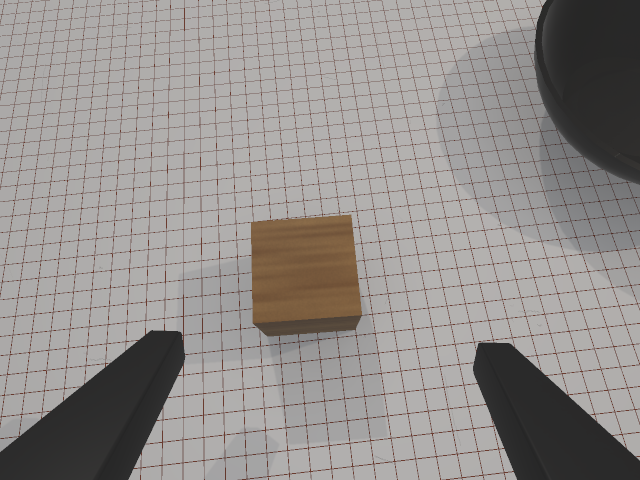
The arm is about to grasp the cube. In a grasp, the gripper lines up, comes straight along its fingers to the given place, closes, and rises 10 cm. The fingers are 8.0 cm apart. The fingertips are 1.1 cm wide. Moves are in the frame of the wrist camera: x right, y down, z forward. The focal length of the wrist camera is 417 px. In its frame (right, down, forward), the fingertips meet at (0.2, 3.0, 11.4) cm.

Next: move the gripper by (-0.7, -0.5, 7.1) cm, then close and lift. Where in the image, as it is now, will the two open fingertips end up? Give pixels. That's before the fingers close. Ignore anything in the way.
(219, 293) and (399, 299)

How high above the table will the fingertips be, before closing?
0.9 cm

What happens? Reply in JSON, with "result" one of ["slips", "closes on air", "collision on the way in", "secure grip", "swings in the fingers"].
{"result": "secure grip"}
